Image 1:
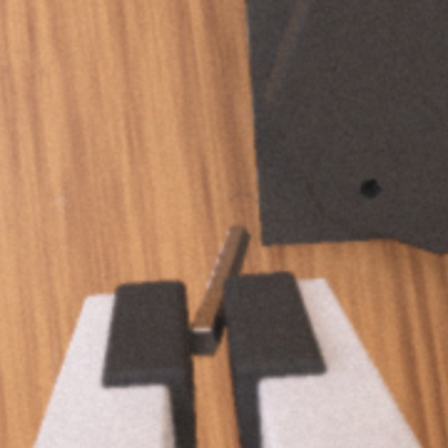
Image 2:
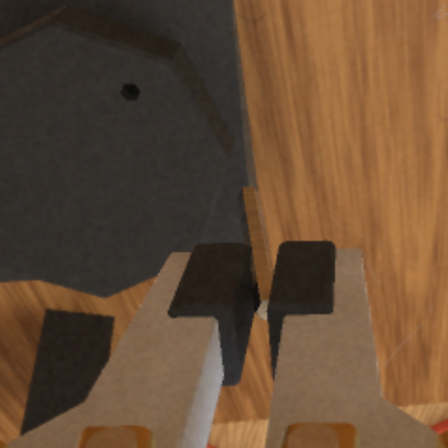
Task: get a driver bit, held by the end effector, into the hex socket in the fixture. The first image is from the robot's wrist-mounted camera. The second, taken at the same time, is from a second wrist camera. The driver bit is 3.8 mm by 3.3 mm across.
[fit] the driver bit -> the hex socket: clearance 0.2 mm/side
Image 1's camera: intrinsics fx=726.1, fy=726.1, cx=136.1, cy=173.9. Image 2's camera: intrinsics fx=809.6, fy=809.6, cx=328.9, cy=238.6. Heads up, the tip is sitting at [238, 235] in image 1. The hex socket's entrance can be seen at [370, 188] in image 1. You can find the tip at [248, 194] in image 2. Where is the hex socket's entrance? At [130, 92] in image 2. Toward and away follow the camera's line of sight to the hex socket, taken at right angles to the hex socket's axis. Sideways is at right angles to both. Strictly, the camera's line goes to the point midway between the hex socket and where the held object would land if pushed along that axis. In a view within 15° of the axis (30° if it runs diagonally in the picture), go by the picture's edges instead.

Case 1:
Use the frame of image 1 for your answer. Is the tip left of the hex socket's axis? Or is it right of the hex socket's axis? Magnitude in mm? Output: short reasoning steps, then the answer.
Tip at [238, 235], hex socket at [370, 188]
Gap along the axis ≈ 39.9 mm
Pushed straight in, it lands at [235, 161]
Its miss has a component of 119.2 px left
Scale that way ≈ 5.09 px/mm
Offset = 119.2 / 5.09 = 23.4 mm
Answer: 23.4 mm left
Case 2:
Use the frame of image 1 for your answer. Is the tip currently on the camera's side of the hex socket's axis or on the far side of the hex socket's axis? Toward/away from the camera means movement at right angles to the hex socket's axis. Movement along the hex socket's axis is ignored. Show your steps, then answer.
Image 1: tip at [238, 235], hex socket at [370, 188]
Image 2: tip at [248, 194], hex socket at [130, 92]
Let g be the gap along the axis, d the offset away from image 1's camera, and s the offset to the right in image 1
s ≈ -23.4 mm
In image 1 it looks -3.1 mm out along the axis: 0.36 g + 0.91 d + 0.2 s = -3.1
In image 2 it looks 4.7 mm out along the axis: 0.34 g - 0.58 d + 0.74 s = 4.7
Solving: g = 40.4 mm, d = -14.3 mm
Answer: Camera's side
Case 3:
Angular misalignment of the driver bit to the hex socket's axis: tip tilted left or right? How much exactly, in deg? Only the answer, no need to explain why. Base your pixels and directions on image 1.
6° right
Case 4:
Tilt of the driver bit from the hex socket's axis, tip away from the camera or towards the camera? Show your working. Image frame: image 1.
Tip at [238, 235]
30 mm back along its center line: [209, 323]
If it were straight, that would be at [242, 337]
The difference has a component of 21.2 px towards the camera
At about 8.23 px/mm, that's 21.2 / 8.23 = 2.6 mm
Its back end leans asin(2.6 / 30) = 5° that way, so its tip points away from the camera
Answer: Away
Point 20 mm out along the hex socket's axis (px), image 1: [391, 224]
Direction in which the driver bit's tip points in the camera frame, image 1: [0.24, -0.25, 0.94]
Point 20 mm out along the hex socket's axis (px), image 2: [111, 123]
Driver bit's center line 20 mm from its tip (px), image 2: [258, 254]
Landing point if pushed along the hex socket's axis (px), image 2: [256, 119]
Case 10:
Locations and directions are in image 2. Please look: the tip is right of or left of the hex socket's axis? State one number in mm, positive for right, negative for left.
27.0
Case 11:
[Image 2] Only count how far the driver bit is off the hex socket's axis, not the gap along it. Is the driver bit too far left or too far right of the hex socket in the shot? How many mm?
Right, 27.0 mm
